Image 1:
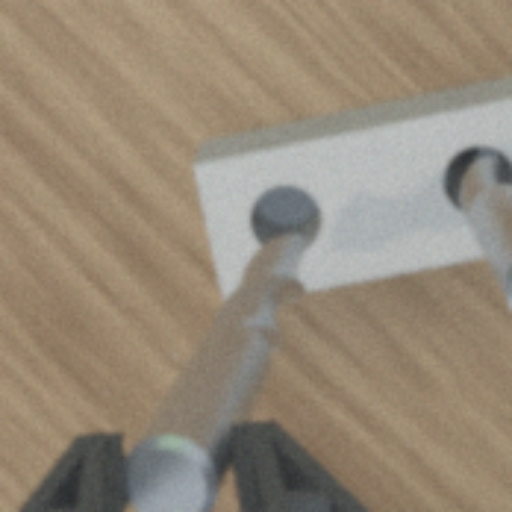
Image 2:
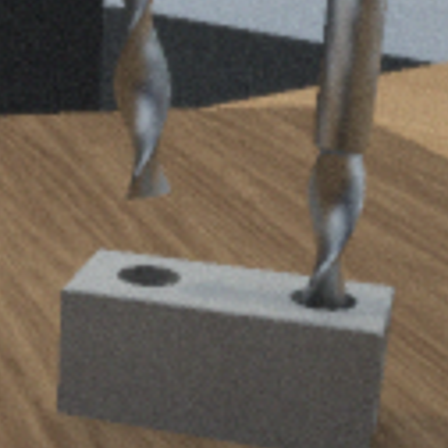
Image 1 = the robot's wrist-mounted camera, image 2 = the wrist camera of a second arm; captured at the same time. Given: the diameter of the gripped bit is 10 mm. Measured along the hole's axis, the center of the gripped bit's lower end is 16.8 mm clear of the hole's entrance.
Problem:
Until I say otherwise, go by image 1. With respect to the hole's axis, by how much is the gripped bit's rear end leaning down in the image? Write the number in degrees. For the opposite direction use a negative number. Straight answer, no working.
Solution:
0
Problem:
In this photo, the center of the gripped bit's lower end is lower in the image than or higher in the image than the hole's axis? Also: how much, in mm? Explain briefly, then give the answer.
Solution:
Leading end at (286, 261), hole at (285, 220)
Gap along the axis ≈ 16.8 mm
Pushed straight in, it lands at (287, 237)
Its miss has a component of 17.2 px down in the image
Scale that way ≈ 5.79 px/mm
Offset = 17.2 / 5.79 = 3.0 mm
Final answer: Lower, 3.0 mm
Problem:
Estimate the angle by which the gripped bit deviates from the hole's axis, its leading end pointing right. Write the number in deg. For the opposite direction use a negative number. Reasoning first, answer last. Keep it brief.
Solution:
Leading end at (286, 261)
50 mm back along its center line: (235, 356)
If it were straight, that would be at (283, 356)
The difference has a component of 47.9 px left
At about 7.9 px/mm, that's 47.9 / 7.9 = 6.1 mm
Its rear end leans asin(6.1 / 50) = 7° that way, so its leading end points right
Final answer: 7
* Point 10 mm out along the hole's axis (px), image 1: (285, 233)
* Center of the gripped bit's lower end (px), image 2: (147, 194)
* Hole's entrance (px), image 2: (148, 275)
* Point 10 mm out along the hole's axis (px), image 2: (151, 225)
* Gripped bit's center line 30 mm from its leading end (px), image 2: (139, 29)
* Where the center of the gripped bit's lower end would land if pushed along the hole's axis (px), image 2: (142, 280)
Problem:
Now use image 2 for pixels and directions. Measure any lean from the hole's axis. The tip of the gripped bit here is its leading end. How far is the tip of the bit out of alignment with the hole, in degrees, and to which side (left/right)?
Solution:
6 degrees, right
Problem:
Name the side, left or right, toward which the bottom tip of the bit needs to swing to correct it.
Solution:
left
